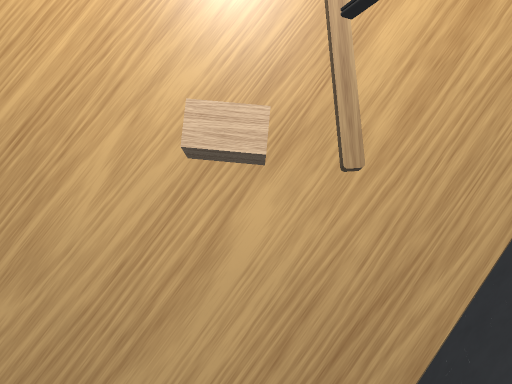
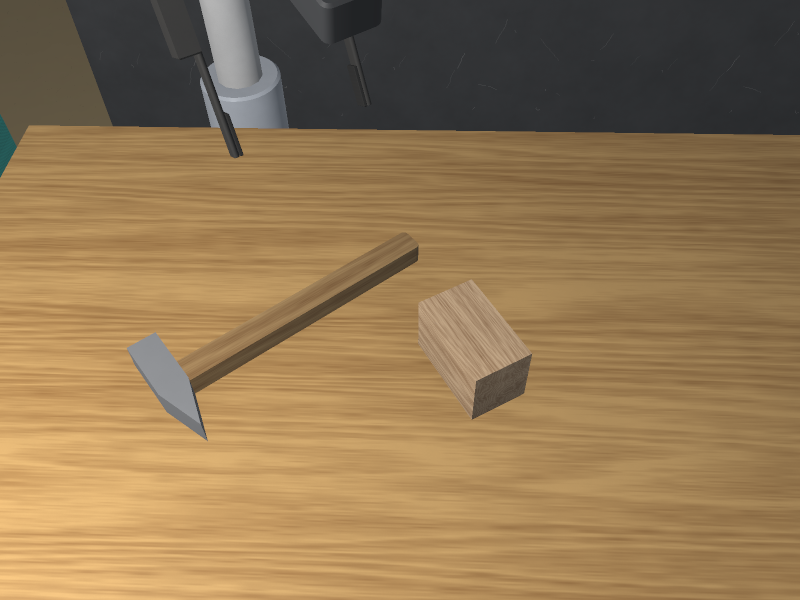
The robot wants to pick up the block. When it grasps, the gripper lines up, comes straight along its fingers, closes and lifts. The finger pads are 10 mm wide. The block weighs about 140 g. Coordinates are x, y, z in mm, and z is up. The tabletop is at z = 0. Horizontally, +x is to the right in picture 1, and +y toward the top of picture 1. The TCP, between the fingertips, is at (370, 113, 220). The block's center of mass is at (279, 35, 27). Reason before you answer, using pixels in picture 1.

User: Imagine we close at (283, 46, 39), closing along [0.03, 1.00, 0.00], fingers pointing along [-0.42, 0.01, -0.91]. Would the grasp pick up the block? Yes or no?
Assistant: Open fingertips: (229, 161) and (231, 80)
Their height above the table: 39 mm
Way in: clear.
The fingers overlap it by 20 mm from their tips.
Width at the pads: 49 mm
Once gripped, the pads press on it head-on.
Weight: about 140 g
Center of mass: (227, 133)
The pads can hold that.
Answer: Yes
